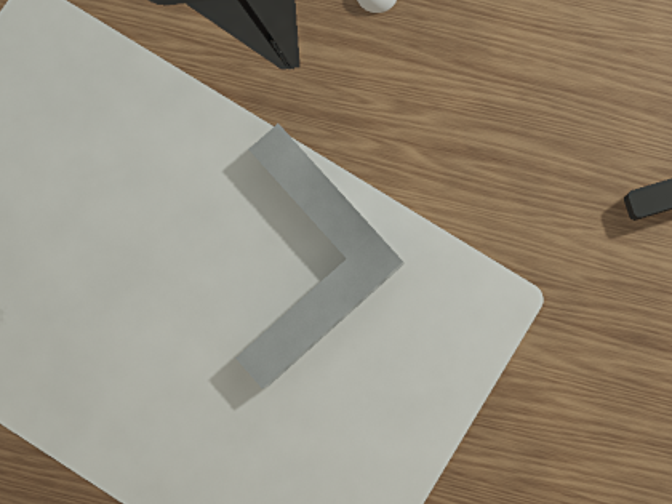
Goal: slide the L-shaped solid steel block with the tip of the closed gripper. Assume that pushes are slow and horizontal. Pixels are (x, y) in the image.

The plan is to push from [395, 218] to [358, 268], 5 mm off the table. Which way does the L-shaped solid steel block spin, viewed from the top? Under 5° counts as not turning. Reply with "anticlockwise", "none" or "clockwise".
clockwise
